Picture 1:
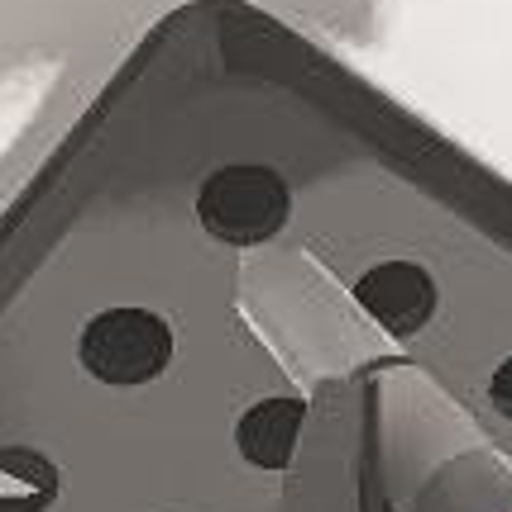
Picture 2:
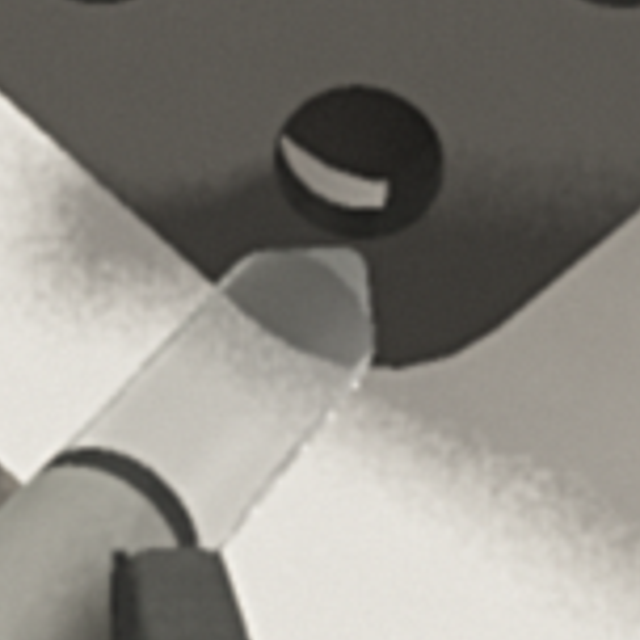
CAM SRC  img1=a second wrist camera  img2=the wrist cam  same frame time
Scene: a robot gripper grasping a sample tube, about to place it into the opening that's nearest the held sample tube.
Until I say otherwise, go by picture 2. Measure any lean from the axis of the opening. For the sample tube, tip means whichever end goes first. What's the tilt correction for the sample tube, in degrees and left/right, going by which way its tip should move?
17° left
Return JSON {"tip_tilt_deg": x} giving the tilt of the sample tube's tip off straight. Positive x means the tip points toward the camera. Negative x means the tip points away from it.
{"tip_tilt_deg": 2}
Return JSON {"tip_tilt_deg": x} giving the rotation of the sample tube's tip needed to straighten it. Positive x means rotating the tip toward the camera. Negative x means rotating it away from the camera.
{"tip_tilt_deg": -2}
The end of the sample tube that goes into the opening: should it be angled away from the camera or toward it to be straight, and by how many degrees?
Away from the camera, 2°
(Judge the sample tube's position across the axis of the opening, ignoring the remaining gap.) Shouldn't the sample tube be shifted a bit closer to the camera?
Yes
